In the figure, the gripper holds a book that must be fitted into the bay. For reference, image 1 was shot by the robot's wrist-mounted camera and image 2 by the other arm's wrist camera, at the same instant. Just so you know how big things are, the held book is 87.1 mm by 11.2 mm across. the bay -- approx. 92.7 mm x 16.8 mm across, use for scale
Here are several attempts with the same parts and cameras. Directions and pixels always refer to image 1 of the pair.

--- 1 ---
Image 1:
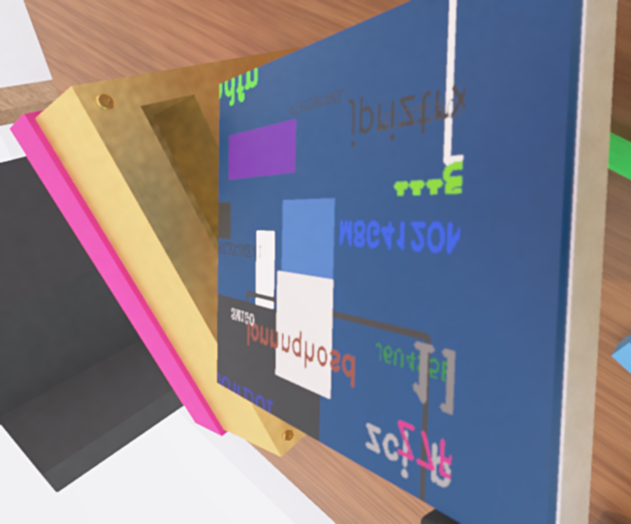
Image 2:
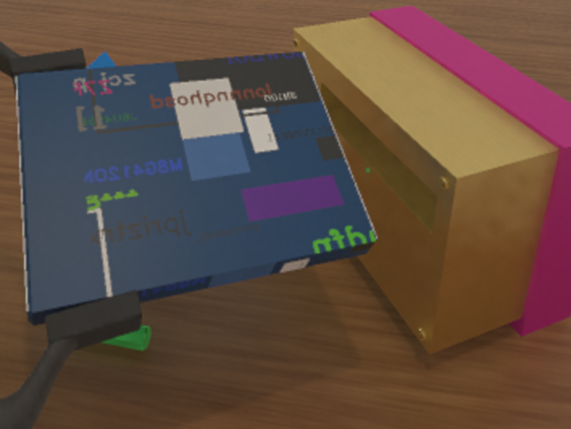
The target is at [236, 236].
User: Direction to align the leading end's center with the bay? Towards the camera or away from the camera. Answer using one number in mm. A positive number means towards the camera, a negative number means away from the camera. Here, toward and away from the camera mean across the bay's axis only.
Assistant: -10

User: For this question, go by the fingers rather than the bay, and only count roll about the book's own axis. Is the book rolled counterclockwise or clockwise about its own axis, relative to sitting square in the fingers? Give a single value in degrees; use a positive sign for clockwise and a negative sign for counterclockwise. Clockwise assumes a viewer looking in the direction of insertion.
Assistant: 0

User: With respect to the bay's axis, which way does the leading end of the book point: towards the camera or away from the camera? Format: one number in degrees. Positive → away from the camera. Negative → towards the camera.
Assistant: 3

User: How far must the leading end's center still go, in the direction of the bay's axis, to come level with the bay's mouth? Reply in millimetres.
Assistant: 19 mm

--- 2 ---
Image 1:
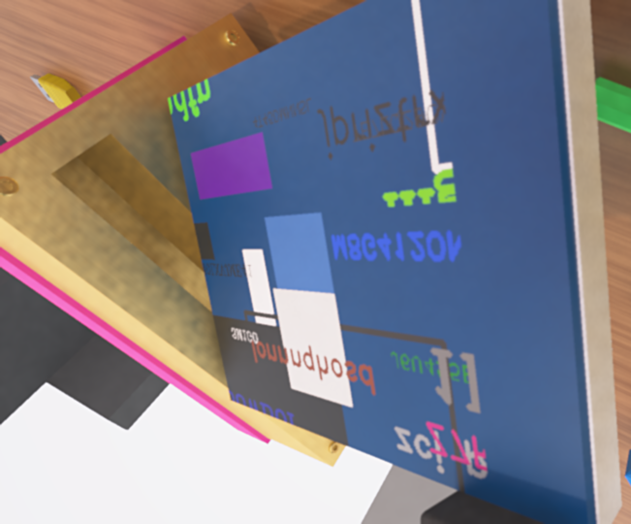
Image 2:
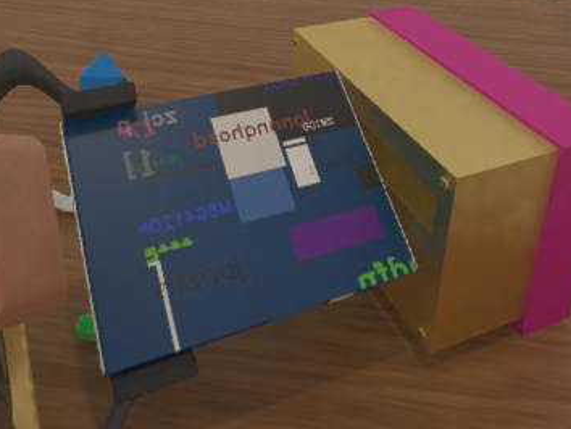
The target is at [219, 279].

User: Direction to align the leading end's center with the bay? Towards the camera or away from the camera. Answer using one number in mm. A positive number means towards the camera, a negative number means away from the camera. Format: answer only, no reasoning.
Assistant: -2

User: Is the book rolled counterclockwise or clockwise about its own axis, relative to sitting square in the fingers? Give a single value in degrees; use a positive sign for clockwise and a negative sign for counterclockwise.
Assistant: -10

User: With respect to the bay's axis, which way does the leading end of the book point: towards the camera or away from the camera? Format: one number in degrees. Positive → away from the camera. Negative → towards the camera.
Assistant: 0

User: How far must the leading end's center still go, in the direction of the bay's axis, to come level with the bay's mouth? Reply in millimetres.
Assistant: 3 mm

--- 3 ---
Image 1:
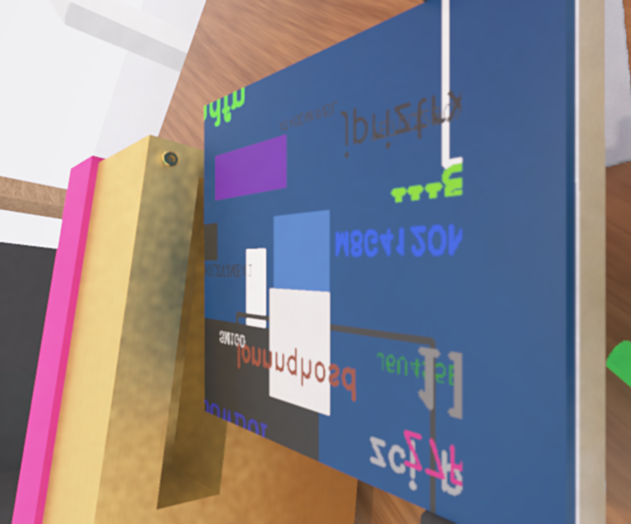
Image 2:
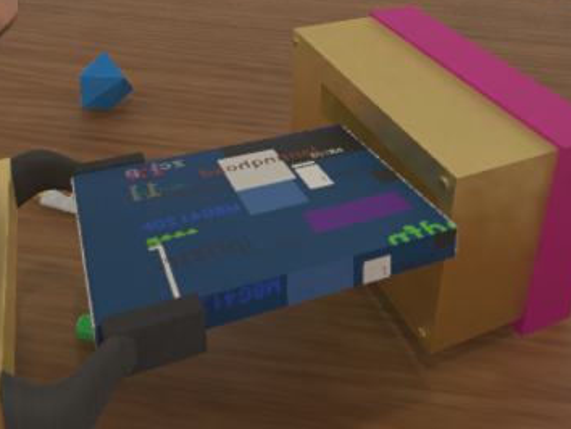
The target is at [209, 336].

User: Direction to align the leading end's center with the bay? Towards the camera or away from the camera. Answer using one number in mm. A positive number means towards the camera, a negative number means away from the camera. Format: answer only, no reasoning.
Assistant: 1

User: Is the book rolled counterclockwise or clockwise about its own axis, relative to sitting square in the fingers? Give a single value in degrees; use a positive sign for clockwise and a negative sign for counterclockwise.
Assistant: 1

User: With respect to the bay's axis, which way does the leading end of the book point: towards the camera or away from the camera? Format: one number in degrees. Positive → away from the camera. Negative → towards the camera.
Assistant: 0

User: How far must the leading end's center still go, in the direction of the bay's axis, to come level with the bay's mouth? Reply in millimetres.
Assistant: 3 mm
